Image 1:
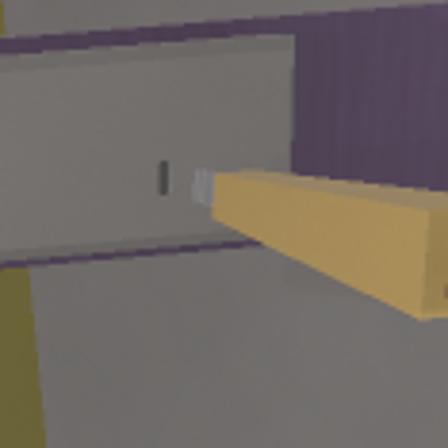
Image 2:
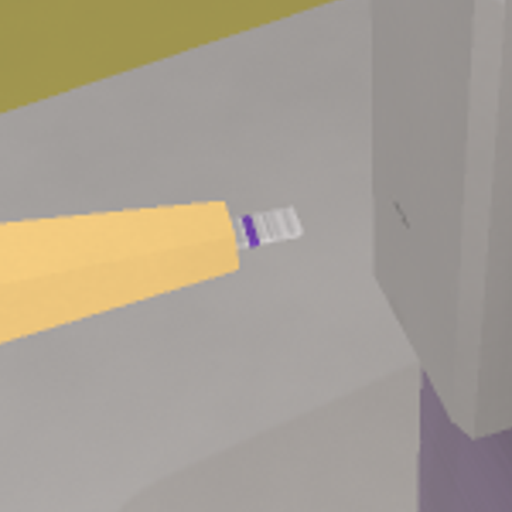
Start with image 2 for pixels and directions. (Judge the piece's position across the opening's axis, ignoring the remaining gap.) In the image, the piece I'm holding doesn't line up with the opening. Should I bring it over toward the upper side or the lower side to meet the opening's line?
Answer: lower
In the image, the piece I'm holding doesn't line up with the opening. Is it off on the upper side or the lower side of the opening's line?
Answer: upper
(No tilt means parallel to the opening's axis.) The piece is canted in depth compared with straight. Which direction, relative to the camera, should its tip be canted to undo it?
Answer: Away from the camera
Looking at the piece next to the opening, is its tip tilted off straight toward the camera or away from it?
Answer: Its tip is tilted off toward the camera.
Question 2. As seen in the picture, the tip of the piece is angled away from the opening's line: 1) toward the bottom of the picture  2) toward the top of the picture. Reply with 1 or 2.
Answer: 1
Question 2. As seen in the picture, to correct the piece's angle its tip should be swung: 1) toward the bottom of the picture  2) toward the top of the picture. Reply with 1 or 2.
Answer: 2
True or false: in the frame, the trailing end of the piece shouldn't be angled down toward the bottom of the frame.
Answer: False
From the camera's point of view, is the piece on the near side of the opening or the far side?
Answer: The near side.
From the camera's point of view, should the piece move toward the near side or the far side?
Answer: Toward the far side.
